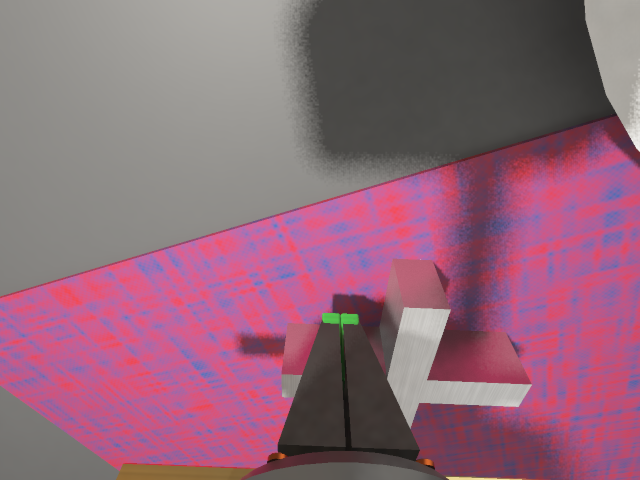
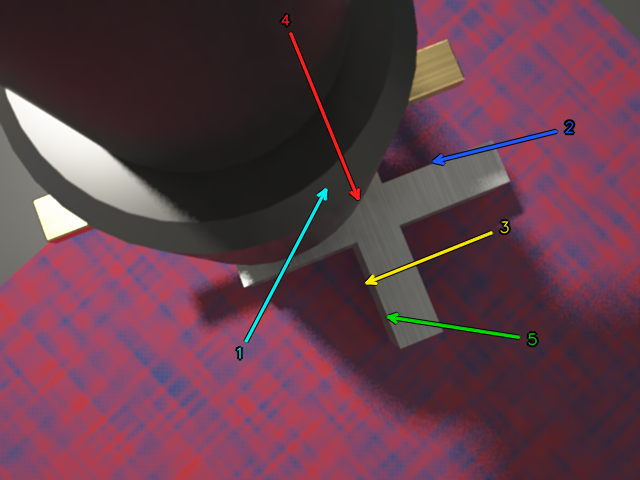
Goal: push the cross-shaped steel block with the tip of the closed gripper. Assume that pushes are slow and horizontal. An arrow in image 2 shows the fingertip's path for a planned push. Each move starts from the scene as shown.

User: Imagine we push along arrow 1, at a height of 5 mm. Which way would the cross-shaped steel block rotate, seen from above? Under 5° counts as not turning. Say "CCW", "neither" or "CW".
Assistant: CW

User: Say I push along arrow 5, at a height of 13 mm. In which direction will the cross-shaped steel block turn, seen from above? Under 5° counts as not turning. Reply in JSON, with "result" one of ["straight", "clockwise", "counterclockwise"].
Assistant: {"result": "clockwise"}

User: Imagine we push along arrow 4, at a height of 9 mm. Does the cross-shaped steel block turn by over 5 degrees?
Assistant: No
